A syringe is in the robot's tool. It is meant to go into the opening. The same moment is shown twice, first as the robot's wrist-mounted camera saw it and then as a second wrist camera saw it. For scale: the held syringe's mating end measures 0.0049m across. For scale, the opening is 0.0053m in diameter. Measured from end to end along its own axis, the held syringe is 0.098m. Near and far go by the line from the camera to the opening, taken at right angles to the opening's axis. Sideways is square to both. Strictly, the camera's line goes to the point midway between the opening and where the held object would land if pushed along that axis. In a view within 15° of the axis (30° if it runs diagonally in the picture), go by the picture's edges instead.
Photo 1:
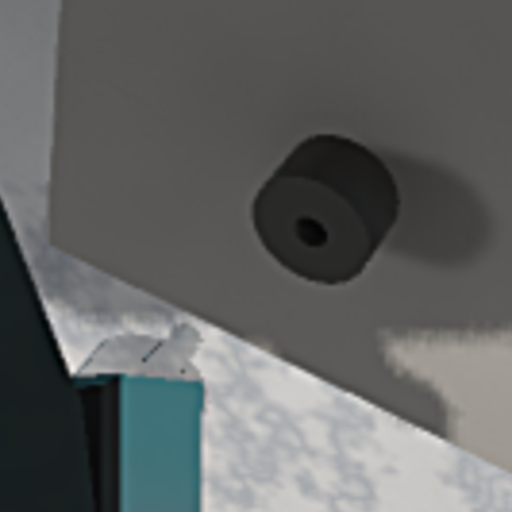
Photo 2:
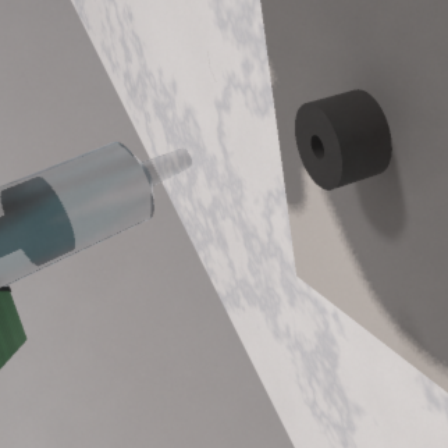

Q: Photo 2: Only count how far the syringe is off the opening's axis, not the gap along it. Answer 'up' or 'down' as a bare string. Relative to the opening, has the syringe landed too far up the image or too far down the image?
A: up

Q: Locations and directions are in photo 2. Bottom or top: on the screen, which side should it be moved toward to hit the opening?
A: bottom

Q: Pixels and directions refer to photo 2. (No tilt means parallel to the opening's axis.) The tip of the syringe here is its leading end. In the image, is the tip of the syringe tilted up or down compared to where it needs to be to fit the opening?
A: up

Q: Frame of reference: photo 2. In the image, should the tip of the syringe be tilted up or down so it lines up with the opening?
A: down

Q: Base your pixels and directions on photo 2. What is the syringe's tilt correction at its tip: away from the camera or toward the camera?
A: The tip needs 8° toward the camera.
